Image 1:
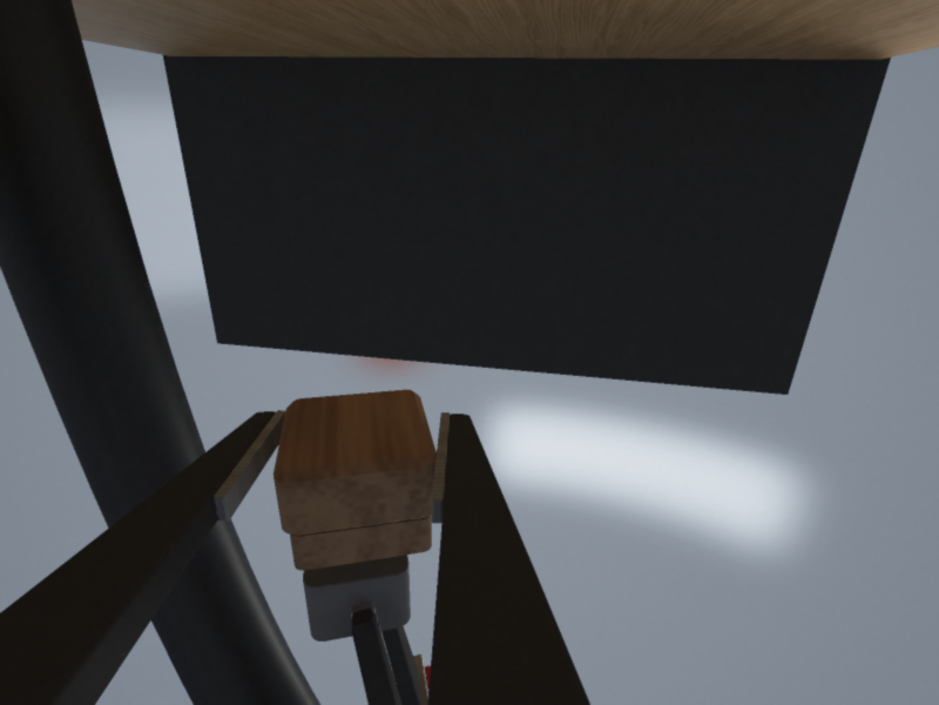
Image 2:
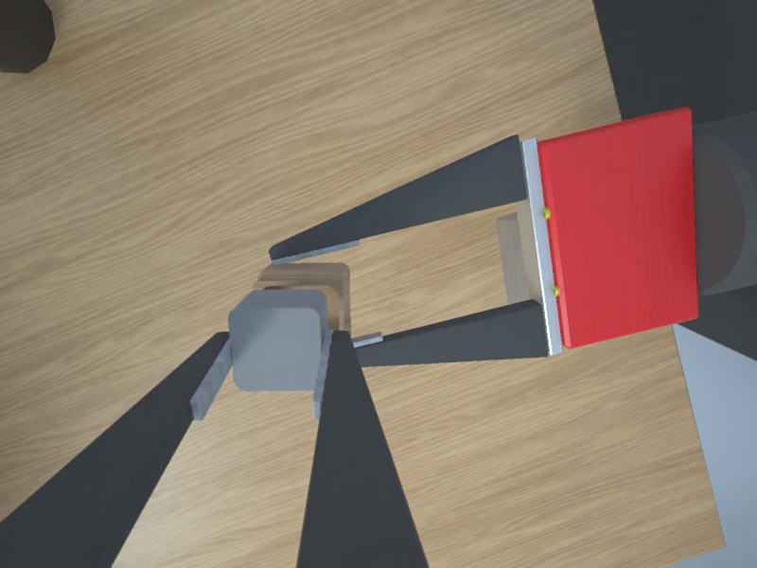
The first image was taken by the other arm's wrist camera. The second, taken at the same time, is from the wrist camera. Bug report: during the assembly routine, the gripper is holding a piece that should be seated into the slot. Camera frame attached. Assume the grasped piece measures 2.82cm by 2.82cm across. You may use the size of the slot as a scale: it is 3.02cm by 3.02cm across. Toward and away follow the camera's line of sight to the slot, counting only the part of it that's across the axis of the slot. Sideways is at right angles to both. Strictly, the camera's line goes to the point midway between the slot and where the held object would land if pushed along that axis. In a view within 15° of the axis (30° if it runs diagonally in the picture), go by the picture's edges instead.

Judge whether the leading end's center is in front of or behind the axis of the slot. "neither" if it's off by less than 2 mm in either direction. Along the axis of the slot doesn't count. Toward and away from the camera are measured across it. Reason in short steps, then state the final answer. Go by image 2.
Image 2: leading end at x=288, y=327, slot at x=299, y=323
Image 1: leading end at x=355, y=542, slot at x=362, y=514
Let g be the gap along the axis, d the offset away from image 2's camera, and s the offset to the right in image 2
s ≈ -3.1 mm
In image 2 it looks 2.9 mm out along the axis: 0.37 g + 0.93 d + 0.02 s = 2.9
In image 1 it looks 7.4 mm out along the axis: 0.76 g - 0.29 d + 0.58 s = 7.4
Solving: g = 11.6 mm, d = -1.4 mm
Answer: neither
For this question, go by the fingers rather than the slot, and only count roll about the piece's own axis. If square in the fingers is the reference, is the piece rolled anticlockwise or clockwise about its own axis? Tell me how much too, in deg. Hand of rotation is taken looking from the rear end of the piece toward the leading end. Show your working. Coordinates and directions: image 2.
Across its leading end, its midline runs from x=248, y=328 to x=327, y=327
Square in the fingers, that would run from x=248, y=328 to x=327, y=327
So it's rolled about 0°
Answer: 0 degrees
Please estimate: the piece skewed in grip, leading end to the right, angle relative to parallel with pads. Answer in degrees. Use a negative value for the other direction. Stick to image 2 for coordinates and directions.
0
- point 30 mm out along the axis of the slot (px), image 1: x=369, y=593
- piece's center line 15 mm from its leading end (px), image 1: x=359, y=581
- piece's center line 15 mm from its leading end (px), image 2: x=279, y=343
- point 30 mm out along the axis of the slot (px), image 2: x=285, y=355
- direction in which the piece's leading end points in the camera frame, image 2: [-0.03, -0.25, 0.97]
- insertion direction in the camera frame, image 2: [-0.03, -0.24, 0.97]
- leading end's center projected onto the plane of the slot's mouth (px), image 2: x=293, y=317
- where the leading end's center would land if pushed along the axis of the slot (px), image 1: x=352, y=510
